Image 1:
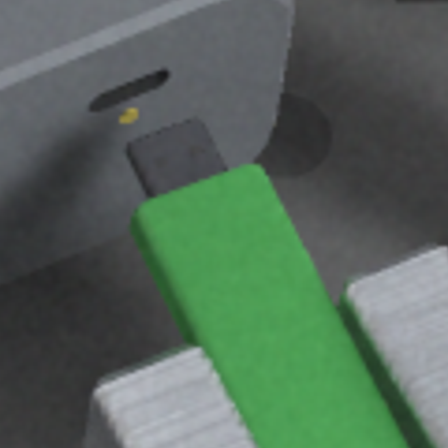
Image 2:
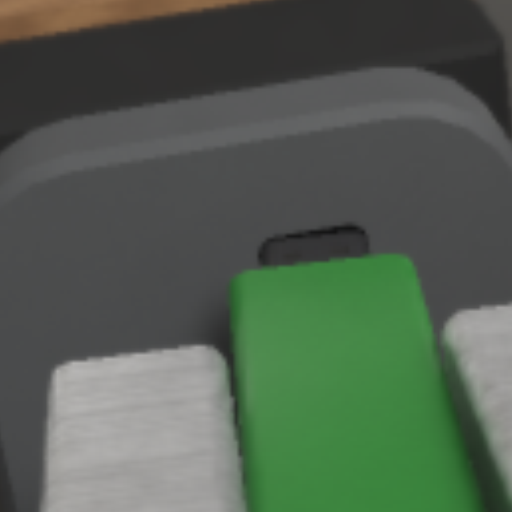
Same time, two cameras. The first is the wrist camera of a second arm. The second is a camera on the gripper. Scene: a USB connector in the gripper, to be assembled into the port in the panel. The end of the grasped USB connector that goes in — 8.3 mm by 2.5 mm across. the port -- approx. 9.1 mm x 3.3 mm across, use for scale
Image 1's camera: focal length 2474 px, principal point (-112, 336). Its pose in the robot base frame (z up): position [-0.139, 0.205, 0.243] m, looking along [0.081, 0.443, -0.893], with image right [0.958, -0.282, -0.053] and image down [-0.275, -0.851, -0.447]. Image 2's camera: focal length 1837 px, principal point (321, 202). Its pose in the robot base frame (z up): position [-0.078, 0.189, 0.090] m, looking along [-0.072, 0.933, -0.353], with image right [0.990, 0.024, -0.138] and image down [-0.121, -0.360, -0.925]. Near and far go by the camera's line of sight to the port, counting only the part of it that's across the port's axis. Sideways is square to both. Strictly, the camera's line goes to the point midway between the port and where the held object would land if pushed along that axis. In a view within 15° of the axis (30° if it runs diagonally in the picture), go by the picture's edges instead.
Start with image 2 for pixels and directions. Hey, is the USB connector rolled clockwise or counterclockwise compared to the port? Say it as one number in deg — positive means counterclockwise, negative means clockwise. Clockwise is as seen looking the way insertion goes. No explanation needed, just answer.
-3
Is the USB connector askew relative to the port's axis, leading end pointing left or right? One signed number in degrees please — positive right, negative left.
2
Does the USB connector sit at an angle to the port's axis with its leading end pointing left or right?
Right
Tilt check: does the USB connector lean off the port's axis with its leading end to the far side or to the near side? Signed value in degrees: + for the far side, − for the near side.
-4
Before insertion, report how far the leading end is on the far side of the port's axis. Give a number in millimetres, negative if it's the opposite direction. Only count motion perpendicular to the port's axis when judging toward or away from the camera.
-3
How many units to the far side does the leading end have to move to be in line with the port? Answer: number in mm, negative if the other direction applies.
3
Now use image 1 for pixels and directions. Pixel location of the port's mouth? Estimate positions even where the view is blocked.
(129, 90)
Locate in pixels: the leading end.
(162, 133)
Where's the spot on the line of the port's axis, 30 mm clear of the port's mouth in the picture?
(271, 335)
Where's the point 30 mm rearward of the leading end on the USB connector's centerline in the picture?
(298, 400)
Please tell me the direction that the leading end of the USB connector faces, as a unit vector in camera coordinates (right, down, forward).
[-0.38, -0.85, 0.37]
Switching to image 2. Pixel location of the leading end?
(314, 249)
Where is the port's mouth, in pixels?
(313, 249)
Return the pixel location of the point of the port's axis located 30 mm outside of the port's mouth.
(359, 414)
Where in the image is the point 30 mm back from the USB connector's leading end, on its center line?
(353, 458)
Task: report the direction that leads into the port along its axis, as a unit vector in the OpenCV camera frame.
[-0.11, -0.34, 0.93]
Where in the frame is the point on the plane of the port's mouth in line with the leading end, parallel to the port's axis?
(305, 215)
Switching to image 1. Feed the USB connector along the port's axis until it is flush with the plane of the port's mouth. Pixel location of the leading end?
(128, 75)
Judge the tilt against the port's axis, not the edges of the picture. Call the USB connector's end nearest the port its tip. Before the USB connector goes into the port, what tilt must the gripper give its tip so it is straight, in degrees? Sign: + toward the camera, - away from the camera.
-3°
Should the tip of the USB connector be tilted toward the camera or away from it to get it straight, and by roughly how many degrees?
Away from the camera, 3°
